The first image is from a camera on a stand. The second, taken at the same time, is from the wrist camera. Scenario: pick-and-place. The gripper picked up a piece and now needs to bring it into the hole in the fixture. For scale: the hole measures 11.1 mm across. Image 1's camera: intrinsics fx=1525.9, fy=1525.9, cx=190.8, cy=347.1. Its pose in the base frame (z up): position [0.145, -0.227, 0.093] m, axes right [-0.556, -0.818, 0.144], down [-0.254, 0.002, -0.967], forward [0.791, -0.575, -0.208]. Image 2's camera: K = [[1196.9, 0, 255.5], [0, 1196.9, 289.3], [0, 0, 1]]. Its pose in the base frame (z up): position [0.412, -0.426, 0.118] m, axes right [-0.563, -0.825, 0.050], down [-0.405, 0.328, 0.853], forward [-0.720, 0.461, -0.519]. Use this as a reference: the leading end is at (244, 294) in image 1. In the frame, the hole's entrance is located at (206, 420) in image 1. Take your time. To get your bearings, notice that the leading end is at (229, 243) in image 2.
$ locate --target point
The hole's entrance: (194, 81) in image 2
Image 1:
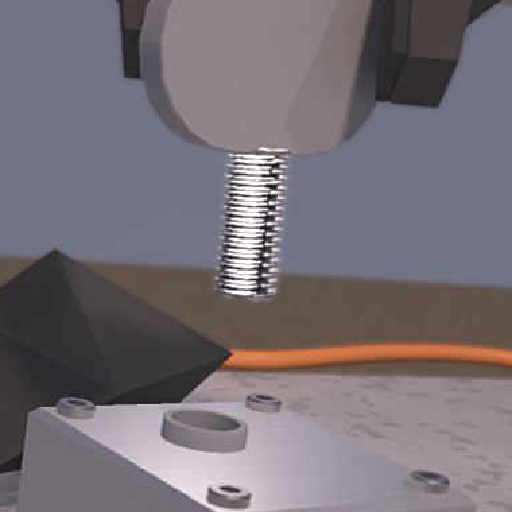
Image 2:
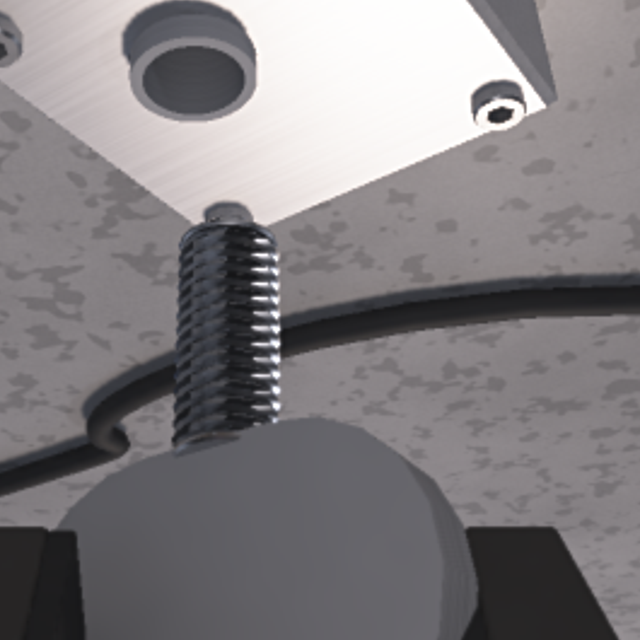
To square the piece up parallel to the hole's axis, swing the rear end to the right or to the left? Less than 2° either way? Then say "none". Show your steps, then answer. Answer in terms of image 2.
Leading end at (229, 243)
30 mm back along its center line: (225, 536)
If it were straight, that would be at (242, 535)
The difference has a component of 17.4 px to the left
At about 11.69 px/mm, that's 17.4 / 11.69 = 1.5 mm
Its rear end leans asin(1.5 / 30) = 3° that way, so its leading end points to the right
Final answer: Right

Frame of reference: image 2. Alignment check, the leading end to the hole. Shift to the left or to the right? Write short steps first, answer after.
Leading end at (229, 243), hole at (194, 81)
Gap along the axis ≈ 21.0 mm
Pushed straight in, it lands at (222, 81)
Its miss has a component of 28.0 px to the right
Scale that way ≈ 9.3 px/mm
Offset = 28.0 / 9.3 = 3.0 mm
Final answer: Left

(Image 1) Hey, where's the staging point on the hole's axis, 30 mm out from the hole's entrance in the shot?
(234, 235)

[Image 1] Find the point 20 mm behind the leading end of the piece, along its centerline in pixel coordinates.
(258, 166)

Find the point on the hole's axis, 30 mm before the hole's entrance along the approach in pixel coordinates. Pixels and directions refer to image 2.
(201, 323)

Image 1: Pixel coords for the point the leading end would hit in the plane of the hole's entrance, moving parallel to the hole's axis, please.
(224, 423)
